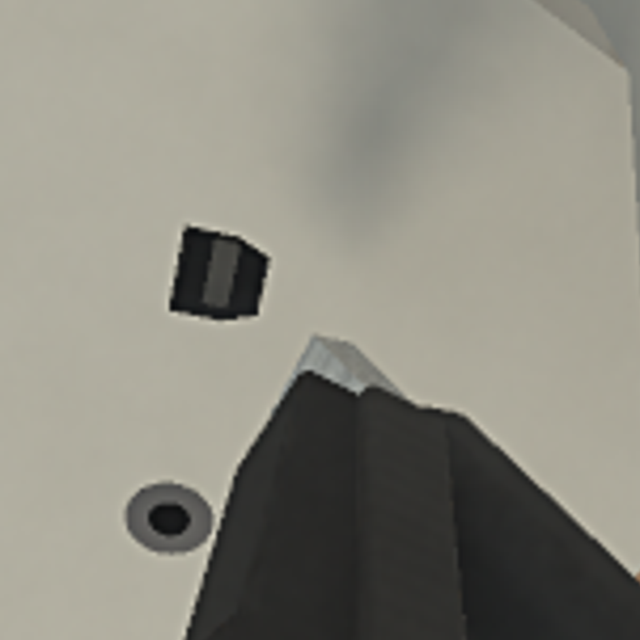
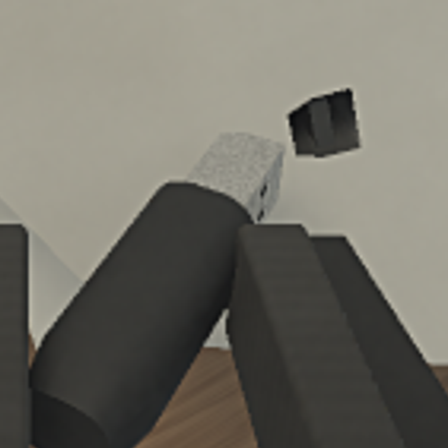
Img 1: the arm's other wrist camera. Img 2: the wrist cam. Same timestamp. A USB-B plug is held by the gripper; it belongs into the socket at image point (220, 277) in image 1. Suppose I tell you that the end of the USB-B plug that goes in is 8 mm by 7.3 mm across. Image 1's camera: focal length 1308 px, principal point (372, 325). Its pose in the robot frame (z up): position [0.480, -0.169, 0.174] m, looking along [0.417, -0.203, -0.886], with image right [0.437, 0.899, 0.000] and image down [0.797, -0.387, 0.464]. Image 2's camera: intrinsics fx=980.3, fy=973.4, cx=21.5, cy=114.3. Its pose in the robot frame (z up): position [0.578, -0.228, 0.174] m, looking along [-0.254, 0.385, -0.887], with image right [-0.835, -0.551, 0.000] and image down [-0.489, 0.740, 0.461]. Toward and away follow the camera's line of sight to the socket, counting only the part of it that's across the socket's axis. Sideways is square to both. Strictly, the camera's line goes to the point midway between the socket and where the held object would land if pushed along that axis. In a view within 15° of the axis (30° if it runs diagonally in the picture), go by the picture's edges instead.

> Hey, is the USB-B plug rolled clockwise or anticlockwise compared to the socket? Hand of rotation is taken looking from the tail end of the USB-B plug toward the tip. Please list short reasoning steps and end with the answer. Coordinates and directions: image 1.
Across its tip, its midline runs from (300, 420) to (344, 340)
Matched to the socket, that would run from (311, 420) to (333, 339)
So it's rolled about 17° clockwise
=> clockwise
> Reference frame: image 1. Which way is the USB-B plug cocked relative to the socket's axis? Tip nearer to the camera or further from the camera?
nearer
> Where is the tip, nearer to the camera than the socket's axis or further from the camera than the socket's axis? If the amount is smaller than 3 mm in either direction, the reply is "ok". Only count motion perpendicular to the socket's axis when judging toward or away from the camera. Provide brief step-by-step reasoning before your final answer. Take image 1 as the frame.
Image 1: tip at (322, 380), socket at (220, 277)
Image 2: tip at (249, 162), socket at (323, 126)
Let g be the gap along the axis, d the offset away from image 1's camera, and s the offset to the right in image 1
s ≈ 9.7 mm
In image 1 it looks 6.3 mm out along the axis: 0.44 g + 0.89 d - 0.09 s = 6.3
In image 2 it looks -0.3 mm out along the axis: 0.54 g - 0.82 d - 0.18 s = -0.3
Solving: g = 8.5 mm, d = 3.8 mm
=> further
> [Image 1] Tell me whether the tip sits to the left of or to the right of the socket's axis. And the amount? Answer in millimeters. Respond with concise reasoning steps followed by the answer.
Tip at (322, 380), socket at (220, 277)
Gap along the axis ≈ 8.4 mm
Pushed straight in, it lands at (325, 332)
Its miss has a component of 112.3 px to the right
Scale that way ≈ 11.54 px/mm
Offset = 112.3 / 11.54 = 9.7 mm
=> 9.7 mm right
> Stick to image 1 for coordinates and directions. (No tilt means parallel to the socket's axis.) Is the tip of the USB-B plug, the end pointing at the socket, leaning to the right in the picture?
No
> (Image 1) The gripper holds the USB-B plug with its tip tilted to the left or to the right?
The tip is tilted to the left.
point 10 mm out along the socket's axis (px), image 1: (207, 331)
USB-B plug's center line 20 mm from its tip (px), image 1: (463, 529)
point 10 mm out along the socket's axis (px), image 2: (348, 169)
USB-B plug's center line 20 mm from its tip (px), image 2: (171, 275)
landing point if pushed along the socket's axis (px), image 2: (235, 126)
